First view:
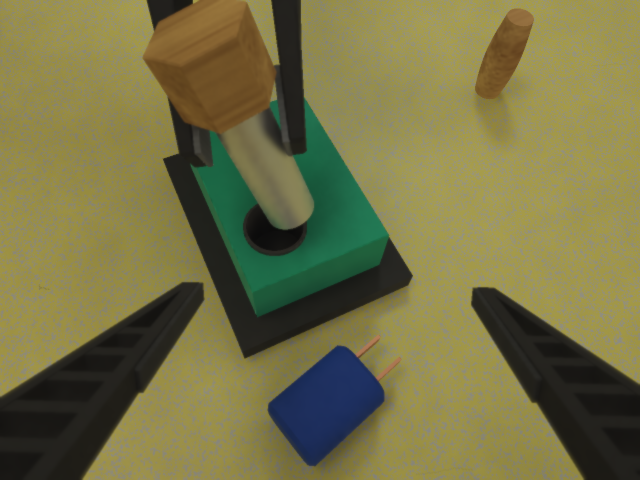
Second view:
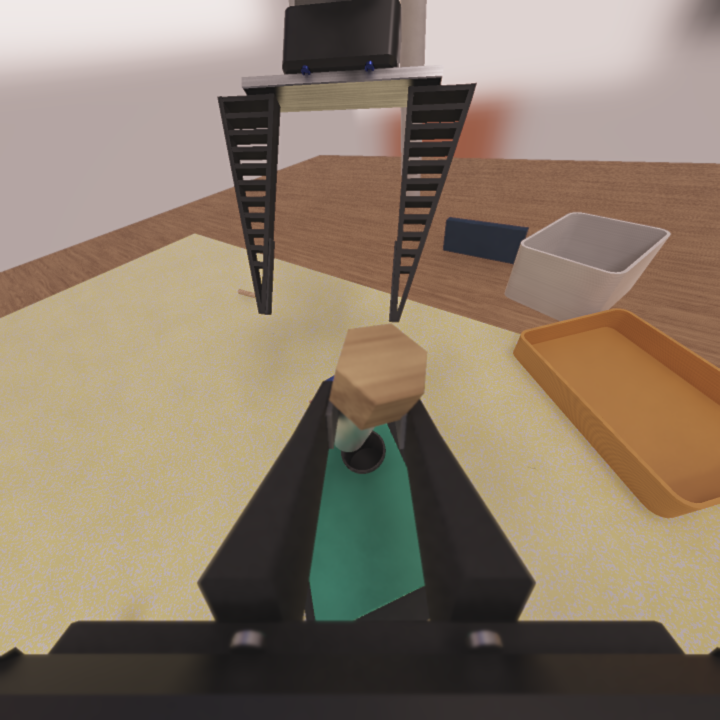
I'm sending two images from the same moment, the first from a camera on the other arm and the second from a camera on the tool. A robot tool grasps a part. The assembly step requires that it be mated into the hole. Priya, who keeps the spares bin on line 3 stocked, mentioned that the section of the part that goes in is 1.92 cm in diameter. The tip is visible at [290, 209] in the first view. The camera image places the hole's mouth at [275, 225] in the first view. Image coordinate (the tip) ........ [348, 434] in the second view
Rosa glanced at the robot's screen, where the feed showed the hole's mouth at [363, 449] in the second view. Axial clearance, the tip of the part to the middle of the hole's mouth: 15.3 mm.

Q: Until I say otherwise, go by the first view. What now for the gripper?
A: Swing the part's top 18.0° to the right and 8.9° toward the viewer, pivoting on its tip. Move the part 6.6 mm to the left and 2.1 mm away from the viewer. Then guide it straight in.
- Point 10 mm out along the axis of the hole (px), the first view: [274, 212]
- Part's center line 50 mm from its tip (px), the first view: [238, 112]
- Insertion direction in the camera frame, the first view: [-0.04, 0.47, 0.88]
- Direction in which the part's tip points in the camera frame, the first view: [0.28, 0.56, 0.78]
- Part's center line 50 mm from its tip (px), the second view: [366, 397]
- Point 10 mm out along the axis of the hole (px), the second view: [360, 442]
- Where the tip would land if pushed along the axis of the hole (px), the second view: [352, 446]
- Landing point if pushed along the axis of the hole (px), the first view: [291, 228]

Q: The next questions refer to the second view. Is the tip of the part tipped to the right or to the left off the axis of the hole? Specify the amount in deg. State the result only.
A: Left, 13.9°
